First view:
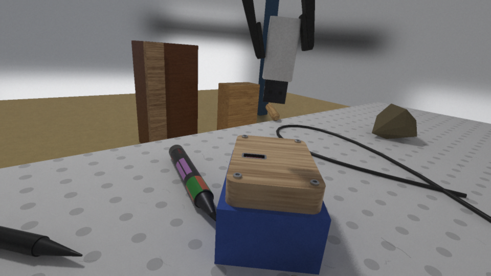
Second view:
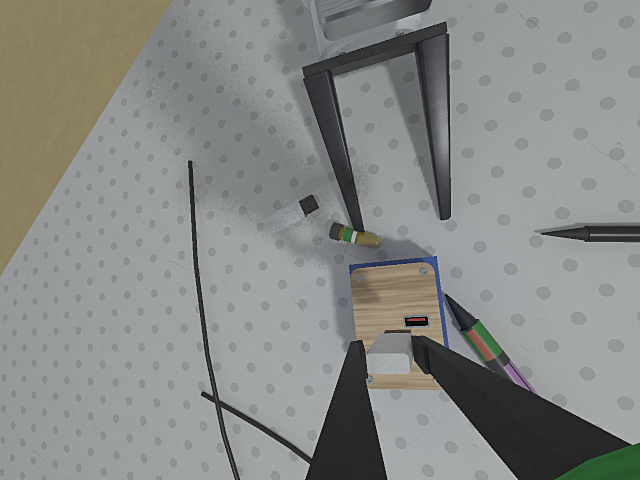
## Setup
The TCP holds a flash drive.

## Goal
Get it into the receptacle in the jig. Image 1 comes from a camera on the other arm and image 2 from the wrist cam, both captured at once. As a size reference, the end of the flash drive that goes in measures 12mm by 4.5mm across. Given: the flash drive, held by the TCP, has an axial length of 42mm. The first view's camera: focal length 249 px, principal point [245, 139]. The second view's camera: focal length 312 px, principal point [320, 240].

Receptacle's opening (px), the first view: [254, 156]
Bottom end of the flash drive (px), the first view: [273, 102]
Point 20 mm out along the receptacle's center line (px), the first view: [257, 123]
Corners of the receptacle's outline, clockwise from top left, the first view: [243, 153], [264, 155], [264, 158], [243, 156]
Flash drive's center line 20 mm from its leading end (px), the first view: [279, 64]
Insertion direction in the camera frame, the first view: [-0.07, 0.94, 0.34]
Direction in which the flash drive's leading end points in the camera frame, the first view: [-0.10, 0.94, 0.32]
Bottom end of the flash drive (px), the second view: [398, 334]
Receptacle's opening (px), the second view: [416, 321]
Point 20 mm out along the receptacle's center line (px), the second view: [416, 328]
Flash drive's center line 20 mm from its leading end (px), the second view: [393, 346]
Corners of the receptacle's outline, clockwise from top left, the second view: [404, 317], [427, 316], [428, 325], [405, 326]
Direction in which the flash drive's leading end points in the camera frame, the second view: [0.33, 0.04, 0.94]
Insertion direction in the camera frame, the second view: [0.30, 0.07, 0.95]
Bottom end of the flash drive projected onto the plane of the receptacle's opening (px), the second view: [402, 321]
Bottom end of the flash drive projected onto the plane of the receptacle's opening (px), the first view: [267, 157]
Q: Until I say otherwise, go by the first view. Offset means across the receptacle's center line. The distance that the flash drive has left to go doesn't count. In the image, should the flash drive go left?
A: Yes
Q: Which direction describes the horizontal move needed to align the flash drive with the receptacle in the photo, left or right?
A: Left
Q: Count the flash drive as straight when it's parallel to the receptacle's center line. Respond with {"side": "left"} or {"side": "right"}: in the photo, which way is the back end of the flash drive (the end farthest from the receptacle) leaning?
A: {"side": "right"}
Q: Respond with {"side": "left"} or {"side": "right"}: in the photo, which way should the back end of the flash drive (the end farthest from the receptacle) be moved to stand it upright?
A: {"side": "left"}
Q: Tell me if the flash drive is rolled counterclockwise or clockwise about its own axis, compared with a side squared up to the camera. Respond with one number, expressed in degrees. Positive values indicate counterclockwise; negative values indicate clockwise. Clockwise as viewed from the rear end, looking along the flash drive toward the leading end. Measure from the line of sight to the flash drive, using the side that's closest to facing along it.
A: 4.2
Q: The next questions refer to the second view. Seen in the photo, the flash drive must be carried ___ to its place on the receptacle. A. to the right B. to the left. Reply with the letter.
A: A
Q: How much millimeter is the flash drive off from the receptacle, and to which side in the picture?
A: 7.9 mm to the left
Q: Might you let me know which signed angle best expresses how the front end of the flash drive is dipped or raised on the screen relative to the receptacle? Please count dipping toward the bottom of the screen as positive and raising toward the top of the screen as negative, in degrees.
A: -1.5°
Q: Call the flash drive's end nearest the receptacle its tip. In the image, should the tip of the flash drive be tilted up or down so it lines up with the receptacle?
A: down
